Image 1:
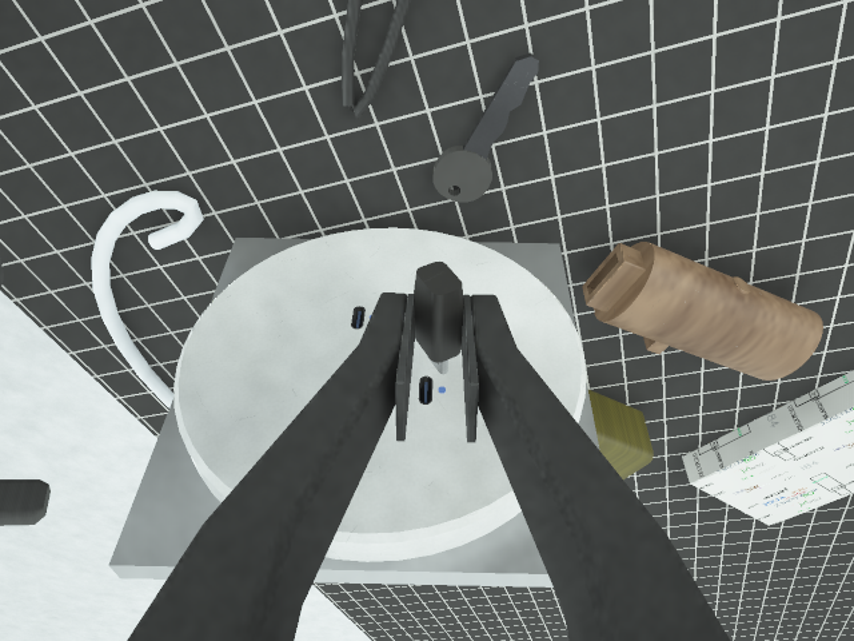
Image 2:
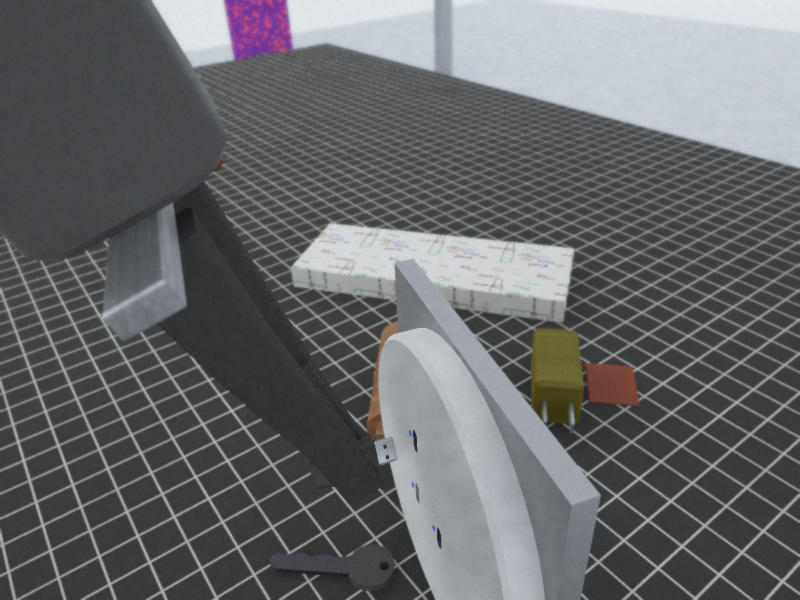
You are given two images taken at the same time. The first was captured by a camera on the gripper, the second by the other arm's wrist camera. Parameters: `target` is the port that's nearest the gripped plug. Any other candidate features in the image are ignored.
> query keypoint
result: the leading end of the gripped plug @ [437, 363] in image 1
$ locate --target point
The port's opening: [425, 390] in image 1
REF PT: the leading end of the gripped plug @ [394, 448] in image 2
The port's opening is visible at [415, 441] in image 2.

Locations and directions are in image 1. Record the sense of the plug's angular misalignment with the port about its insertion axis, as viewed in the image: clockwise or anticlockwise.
anticlockwise
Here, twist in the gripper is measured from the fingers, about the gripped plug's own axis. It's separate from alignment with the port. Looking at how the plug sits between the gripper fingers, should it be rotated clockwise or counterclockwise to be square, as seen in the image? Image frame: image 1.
Clockwise
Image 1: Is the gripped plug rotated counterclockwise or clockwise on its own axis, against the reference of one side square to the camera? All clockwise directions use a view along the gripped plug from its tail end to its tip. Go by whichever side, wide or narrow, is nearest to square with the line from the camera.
Counterclockwise
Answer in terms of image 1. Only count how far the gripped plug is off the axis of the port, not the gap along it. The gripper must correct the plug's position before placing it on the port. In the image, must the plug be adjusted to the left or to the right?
To the left
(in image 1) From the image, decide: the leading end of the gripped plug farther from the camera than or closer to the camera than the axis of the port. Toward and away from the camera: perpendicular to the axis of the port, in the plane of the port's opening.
Farther
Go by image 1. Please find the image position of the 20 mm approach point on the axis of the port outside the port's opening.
[425, 336]
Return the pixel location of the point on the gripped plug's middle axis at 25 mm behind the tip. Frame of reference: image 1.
[438, 290]
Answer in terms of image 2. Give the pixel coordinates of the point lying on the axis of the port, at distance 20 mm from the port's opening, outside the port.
[357, 458]
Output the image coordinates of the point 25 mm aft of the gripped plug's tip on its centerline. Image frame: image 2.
[322, 469]
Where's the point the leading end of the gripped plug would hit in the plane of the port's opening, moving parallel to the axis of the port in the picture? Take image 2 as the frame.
[412, 442]
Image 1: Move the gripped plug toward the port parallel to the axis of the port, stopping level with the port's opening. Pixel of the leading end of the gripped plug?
[437, 379]
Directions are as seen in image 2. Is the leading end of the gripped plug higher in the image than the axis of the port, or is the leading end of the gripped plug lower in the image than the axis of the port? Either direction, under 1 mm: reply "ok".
ok
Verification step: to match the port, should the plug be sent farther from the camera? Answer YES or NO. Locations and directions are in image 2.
NO
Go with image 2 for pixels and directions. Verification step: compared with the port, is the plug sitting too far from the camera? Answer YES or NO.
YES
